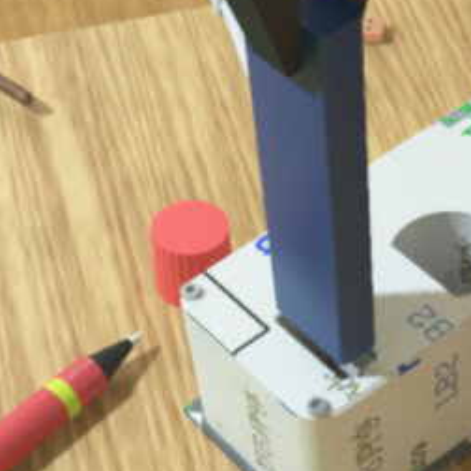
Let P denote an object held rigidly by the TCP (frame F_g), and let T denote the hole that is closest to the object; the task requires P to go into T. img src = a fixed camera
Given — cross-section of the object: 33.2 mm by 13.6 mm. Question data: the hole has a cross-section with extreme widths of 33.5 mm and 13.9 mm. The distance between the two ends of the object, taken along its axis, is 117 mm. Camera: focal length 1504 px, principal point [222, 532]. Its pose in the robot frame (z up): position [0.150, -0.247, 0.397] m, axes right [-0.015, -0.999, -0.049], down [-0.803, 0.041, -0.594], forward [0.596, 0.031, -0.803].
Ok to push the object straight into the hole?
Yes. It's lined up and straight, so push it straight in.
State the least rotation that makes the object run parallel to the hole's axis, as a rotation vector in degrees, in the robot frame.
[0, 0, 0]
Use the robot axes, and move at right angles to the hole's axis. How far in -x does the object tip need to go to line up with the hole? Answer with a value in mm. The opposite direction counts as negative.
-0.1
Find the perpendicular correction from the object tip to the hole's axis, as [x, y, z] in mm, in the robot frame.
[0.1, 0.0, 0.0]
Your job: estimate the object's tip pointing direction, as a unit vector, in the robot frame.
[0.05, -0.06, -1.00]
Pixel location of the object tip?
[325, 324]
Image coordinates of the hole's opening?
[326, 336]
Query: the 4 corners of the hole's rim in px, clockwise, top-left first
[273, 318], [308, 294], [379, 355], [344, 380]
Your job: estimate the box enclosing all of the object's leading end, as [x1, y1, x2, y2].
[273, 283, 378, 367]
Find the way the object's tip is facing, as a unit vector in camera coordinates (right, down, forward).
[0.11, 0.55, 0.83]
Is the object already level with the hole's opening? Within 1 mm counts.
No
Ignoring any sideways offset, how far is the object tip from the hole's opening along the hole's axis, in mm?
5.6 mm
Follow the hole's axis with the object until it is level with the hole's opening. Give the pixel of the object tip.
[326, 336]
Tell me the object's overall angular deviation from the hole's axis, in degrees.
0°
